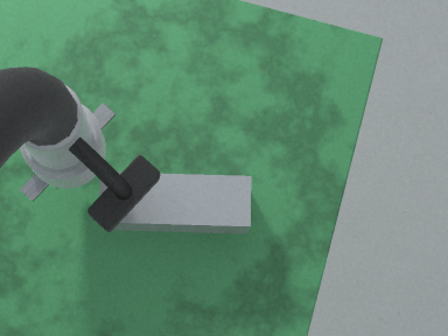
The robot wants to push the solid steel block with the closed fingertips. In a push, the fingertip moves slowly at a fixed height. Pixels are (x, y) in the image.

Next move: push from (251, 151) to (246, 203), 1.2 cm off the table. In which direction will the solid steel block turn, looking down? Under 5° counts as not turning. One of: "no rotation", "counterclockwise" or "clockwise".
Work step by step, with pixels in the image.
In the image, it goes mostly down.
The center of mass is at (175, 203).
The push's line passes right of the center of mass.
Pushing down, right of the center of mass, turns it clockwise.
Answer: clockwise
